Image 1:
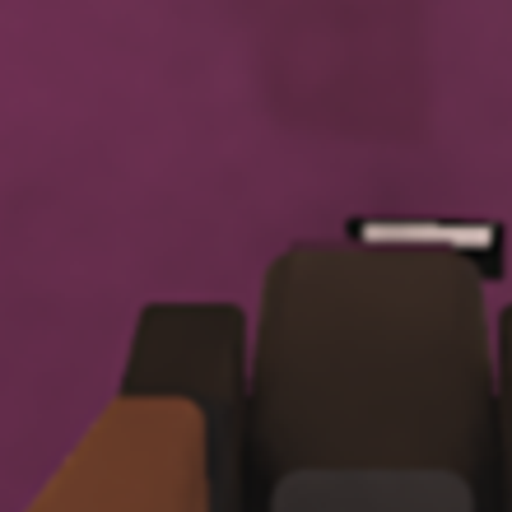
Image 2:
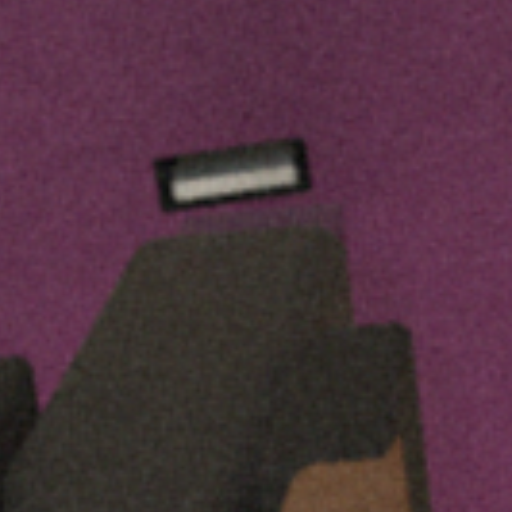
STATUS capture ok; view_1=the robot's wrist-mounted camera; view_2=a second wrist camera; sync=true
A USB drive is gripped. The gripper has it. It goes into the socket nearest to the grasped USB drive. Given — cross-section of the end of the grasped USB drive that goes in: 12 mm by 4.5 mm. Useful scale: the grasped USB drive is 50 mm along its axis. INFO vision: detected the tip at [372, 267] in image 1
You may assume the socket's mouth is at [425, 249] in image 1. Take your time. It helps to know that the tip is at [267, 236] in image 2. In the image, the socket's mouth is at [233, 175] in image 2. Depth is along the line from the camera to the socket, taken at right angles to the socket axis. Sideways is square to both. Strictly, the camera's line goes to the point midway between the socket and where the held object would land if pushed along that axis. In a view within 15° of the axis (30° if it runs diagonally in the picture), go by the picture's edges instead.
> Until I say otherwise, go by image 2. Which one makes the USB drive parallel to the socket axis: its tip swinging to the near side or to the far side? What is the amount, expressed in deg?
far side, 1°
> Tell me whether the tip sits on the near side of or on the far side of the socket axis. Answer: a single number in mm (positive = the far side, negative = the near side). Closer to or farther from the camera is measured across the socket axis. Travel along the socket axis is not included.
1.4
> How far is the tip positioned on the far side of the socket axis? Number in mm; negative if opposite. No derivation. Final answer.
1.4
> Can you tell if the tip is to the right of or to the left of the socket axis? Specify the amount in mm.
right, 2.7 mm
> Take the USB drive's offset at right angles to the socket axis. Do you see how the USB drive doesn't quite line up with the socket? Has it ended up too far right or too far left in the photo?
It's ended up too far right.
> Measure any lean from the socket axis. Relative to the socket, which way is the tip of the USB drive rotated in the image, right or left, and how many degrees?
Right, 8 degrees
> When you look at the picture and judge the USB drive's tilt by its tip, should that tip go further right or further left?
The tip should go further left.
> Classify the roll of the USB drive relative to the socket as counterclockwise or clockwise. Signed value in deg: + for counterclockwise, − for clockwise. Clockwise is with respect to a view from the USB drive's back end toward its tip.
-1
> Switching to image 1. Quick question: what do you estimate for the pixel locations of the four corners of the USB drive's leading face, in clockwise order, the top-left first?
[289, 238], [454, 238], [454, 297], [290, 297]
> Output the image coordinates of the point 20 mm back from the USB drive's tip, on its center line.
[372, 356]
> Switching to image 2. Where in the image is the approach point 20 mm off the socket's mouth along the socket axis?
[230, 260]
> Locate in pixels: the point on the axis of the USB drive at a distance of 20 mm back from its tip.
[225, 343]
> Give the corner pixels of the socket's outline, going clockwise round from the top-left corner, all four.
[151, 158], [305, 135], [313, 191], [160, 215]
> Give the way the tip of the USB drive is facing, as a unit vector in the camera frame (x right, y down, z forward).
[-0.01, -0.24, 0.97]
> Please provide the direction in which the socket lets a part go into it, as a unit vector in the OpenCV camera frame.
[-0.15, -0.22, 0.96]
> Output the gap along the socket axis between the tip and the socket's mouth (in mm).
11.0 mm
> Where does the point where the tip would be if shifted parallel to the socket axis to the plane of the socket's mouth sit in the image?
[266, 191]
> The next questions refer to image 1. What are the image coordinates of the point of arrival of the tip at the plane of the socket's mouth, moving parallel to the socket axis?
[393, 226]
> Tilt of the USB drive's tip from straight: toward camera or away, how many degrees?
Away, 4°
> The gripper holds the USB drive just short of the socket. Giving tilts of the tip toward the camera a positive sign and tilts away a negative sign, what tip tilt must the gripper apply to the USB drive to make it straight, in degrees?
+4°
